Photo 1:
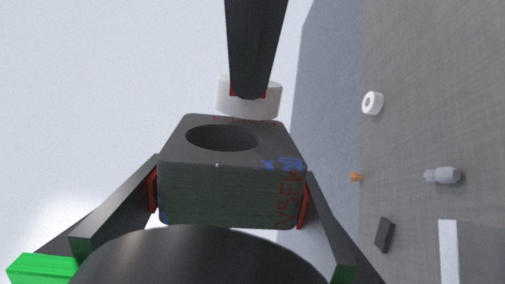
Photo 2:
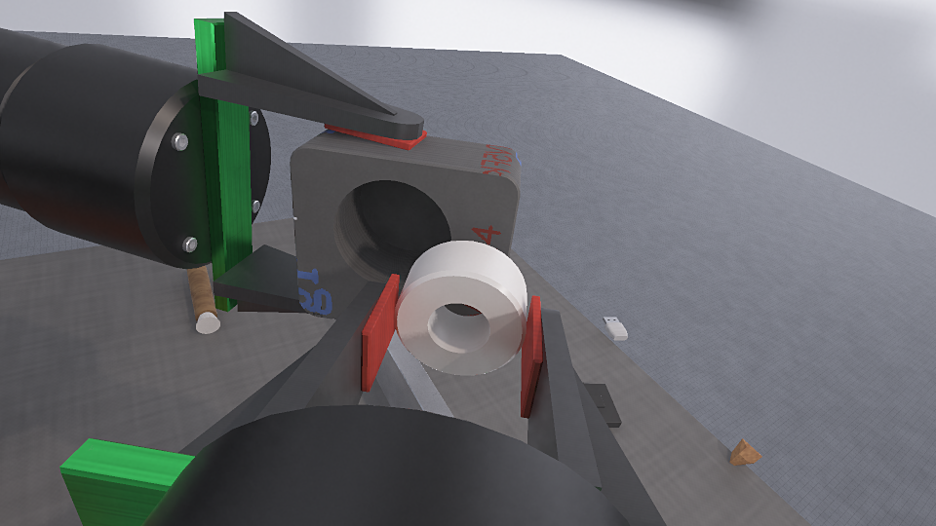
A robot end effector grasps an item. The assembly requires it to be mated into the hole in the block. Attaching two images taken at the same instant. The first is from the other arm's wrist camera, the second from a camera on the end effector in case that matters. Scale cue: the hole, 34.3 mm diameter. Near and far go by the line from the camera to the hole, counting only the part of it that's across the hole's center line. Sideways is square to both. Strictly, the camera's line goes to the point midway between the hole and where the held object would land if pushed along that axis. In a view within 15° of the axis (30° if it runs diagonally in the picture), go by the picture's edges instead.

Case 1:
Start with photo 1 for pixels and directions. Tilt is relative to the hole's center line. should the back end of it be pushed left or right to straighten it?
left
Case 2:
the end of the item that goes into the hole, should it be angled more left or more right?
right
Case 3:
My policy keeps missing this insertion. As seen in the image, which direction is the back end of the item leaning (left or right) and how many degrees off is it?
Right, 3 degrees
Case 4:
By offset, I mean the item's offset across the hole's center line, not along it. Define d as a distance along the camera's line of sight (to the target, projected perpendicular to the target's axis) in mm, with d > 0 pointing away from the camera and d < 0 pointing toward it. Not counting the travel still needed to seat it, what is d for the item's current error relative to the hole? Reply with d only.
23.7
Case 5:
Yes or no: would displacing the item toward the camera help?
Yes
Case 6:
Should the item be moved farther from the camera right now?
No
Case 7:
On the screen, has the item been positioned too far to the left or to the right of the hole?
It has been positioned too far to the right.
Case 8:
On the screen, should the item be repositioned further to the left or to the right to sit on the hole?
It should be repositioned further to the left.
